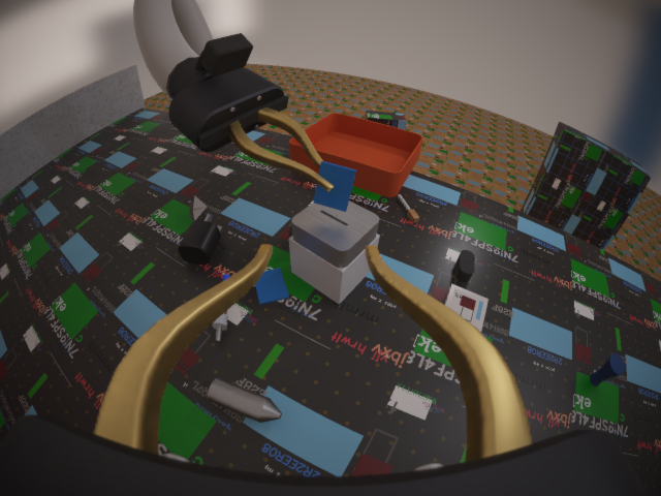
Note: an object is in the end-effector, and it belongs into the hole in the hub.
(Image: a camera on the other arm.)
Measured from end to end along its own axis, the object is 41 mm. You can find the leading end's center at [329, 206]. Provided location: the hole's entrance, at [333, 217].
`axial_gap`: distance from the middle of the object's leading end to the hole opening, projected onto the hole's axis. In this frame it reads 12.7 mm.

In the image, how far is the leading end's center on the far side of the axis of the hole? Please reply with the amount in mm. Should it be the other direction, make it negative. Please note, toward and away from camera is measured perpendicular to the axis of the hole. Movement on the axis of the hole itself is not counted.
0.4
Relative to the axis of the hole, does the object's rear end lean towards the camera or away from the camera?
away
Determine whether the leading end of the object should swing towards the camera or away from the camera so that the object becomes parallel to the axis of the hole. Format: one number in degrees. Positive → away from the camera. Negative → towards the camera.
11
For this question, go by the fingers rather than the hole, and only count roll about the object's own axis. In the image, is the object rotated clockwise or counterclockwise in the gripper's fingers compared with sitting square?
counterclockwise
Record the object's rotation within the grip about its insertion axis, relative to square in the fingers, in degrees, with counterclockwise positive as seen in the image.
+24°
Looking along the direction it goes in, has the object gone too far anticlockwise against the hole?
Yes
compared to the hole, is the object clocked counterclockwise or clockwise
counterclockwise
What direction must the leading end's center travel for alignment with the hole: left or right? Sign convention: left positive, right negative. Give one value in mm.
-4.4
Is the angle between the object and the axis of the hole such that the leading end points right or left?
left
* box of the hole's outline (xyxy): [319, 210, 348, 226]
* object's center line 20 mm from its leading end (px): [334, 187]
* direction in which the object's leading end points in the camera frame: [-0.19, 0.81, 0.55]
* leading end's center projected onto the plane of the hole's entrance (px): [329, 217]
